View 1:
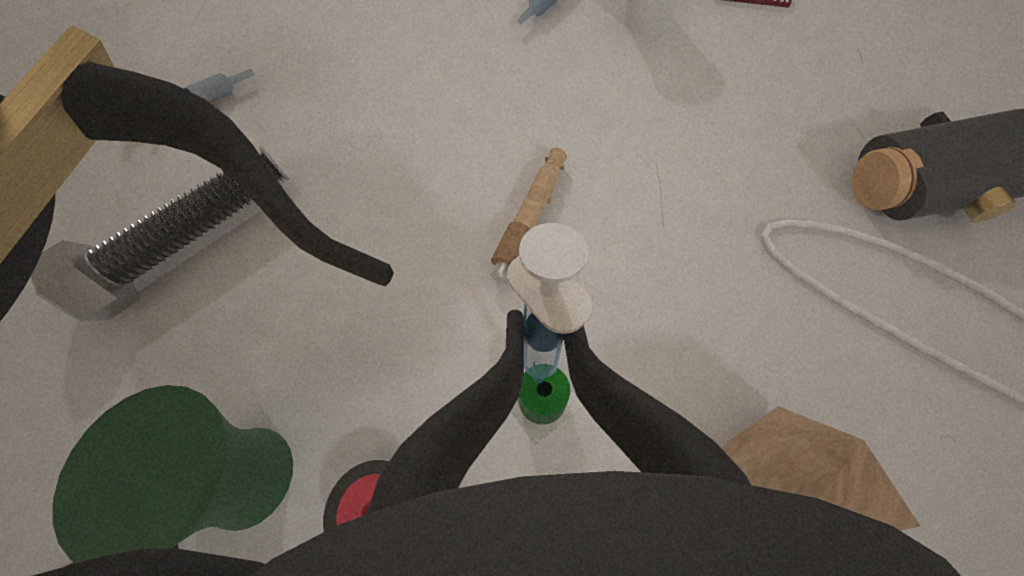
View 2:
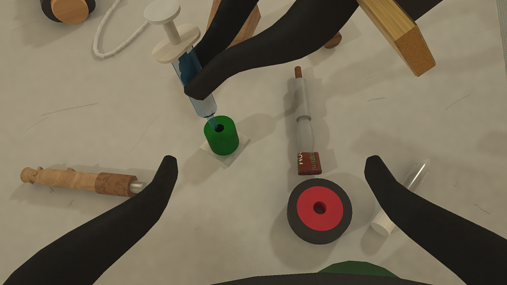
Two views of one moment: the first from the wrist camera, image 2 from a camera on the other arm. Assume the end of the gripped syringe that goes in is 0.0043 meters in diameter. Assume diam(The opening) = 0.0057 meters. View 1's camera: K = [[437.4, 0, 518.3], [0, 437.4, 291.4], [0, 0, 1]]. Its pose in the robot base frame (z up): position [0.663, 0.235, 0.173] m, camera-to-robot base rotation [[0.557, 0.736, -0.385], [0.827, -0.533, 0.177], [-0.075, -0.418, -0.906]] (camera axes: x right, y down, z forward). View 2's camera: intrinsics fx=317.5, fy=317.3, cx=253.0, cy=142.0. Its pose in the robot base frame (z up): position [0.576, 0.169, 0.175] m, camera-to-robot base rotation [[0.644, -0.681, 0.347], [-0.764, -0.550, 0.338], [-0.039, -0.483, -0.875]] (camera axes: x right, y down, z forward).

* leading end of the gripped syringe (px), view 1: (538, 378)
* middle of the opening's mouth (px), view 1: (544, 388)
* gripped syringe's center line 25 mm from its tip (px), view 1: (541, 350)
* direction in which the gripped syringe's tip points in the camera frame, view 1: [0.00, 0.50, 0.86]
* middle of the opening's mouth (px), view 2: (219, 128)
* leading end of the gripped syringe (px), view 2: (214, 126)
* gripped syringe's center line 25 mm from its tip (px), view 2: (201, 98)
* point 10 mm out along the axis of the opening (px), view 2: (215, 118)
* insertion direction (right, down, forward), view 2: [0.11, 0.53, 0.84]
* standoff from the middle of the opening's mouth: 6 mm
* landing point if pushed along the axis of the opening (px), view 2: (216, 132)
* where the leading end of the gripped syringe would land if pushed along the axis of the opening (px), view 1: (537, 383)

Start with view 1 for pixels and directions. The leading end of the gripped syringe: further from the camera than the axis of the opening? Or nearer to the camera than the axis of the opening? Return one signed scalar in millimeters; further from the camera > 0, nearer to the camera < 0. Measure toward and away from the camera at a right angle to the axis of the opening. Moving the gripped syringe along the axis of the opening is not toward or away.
2

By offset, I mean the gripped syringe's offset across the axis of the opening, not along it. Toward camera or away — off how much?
2 mm away from the camera.

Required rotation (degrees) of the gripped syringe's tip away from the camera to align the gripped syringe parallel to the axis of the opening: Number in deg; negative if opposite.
2.2

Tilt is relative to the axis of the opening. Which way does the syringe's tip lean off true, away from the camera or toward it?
Toward
